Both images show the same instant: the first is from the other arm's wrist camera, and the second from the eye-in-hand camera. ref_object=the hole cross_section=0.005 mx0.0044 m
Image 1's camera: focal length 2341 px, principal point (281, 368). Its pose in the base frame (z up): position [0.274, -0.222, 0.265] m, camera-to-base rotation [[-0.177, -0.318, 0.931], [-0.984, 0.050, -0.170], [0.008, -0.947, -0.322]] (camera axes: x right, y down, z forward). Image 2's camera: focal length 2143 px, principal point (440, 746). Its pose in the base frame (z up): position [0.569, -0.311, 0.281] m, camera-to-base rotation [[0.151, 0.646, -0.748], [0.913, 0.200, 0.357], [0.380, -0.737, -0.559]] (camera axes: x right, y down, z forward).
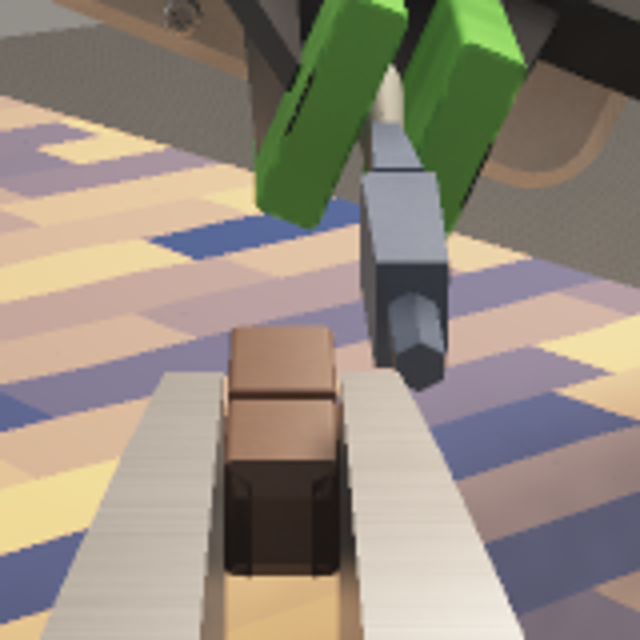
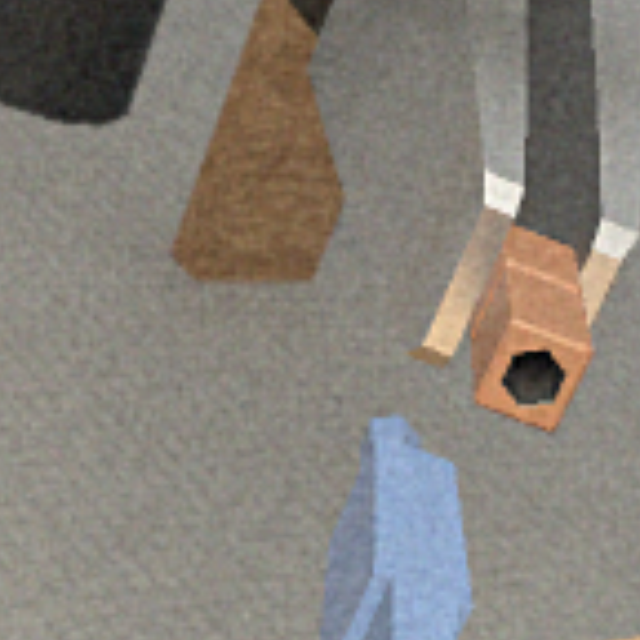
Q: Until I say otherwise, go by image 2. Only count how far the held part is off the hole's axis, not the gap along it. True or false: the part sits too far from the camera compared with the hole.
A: False

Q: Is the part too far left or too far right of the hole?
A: left

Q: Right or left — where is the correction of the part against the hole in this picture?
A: Right

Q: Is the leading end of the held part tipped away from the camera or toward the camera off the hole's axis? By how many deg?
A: Toward, 0.1 degrees
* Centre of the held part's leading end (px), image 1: (420, 367)
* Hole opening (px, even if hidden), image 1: (281, 376)
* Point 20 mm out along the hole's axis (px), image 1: (281, 276)
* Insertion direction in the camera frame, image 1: [0.00, 0.39, -0.92]
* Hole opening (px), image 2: (533, 378)
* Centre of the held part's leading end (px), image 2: (389, 439)
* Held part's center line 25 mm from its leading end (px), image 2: (391, 606)
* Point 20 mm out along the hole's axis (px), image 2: (548, 493)
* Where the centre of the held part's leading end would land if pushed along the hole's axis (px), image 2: (390, 376)
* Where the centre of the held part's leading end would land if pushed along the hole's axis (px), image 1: (429, 430)

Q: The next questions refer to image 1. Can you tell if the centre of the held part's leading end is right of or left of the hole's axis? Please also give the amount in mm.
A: Right, 10.1 mm

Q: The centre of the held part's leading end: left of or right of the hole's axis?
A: Right
